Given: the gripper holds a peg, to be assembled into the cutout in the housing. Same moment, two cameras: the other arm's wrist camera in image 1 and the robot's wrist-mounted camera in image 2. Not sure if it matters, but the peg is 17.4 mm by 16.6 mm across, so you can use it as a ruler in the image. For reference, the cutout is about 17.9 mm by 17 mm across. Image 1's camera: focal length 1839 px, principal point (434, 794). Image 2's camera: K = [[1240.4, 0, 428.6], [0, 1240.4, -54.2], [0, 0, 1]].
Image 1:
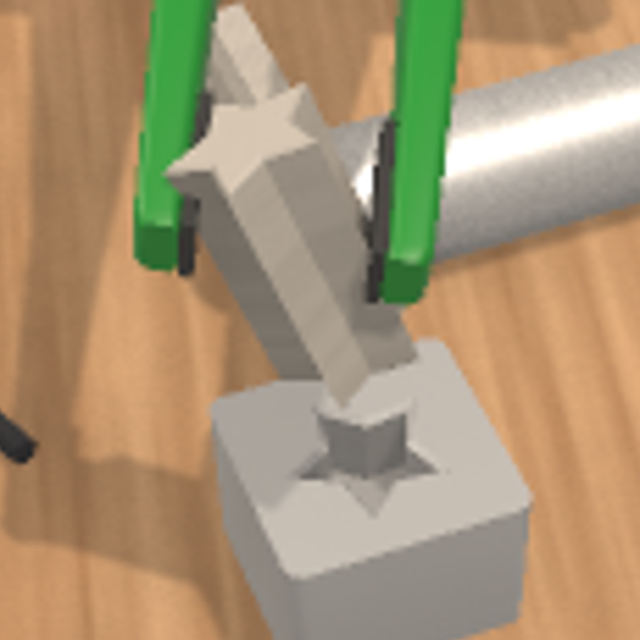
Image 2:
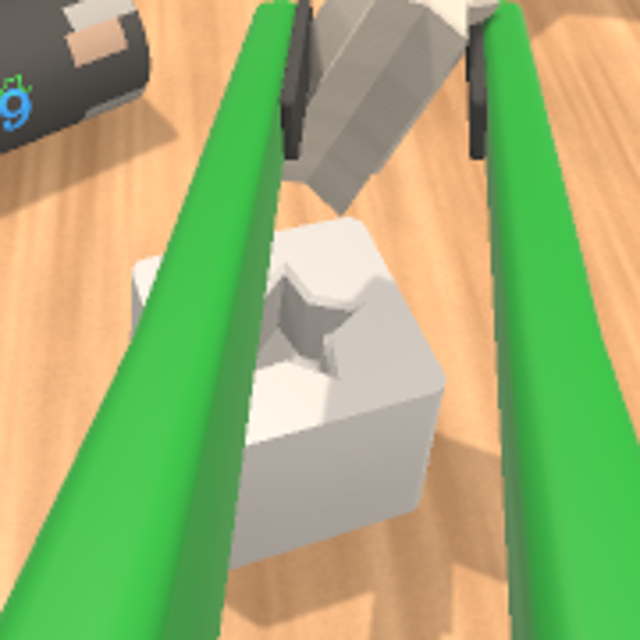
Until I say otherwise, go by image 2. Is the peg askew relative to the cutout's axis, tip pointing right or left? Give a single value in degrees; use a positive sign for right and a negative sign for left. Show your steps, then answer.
Tip at (311, 159)
20 mm back along its center line: (386, 48)
If it were straight, that would be at (328, 27)
The difference has a component of 60.5 px right
At about 8.65 px/mm, that's 60.5 / 8.65 = 7.0 mm
Its top leans asin(7.0 / 20) = 20° that way, so its tip points left
Answer: -20
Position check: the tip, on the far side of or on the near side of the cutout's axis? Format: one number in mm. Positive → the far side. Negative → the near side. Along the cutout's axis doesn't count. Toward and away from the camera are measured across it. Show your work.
Image 2: tip at (311, 159), cutout at (285, 322)
Image 1: tip at (355, 355), cutout at (368, 452)
Let g be the gap along the axis, d the offset away from image 2's camera, and s the offset to the right in image 2
s ≈ 0.8 mm
In image 2 it looks 19.5 mm out along the axis: 0.67 g + 0.74 d = 19.5
In image 1 it looks 11.1 mm out along the axis: 0.67 g - 0.74 d + 0.05 s = 11.1
Solving: g = 22.8 mm, d = 5.7 mm
Answer: 5.7
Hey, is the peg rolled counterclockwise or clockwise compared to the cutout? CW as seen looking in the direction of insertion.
Clockwise
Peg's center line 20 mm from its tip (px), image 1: (287, 221)
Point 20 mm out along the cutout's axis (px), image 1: (365, 339)
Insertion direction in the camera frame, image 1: [-0.02, 0.52, 0.86]
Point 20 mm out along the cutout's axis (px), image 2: (299, 207)
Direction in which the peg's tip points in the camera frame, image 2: [-0.48, 0.73, 0.49]
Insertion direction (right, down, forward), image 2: [-0.14, 0.85, 0.50]
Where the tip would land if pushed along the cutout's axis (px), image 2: (295, 291)
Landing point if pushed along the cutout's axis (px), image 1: (359, 485)
